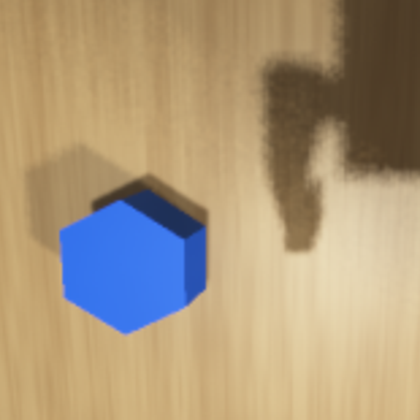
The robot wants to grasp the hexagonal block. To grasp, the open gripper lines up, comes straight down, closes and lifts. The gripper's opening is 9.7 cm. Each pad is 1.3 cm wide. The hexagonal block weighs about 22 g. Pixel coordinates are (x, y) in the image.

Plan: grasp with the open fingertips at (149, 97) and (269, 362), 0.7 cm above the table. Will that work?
No.
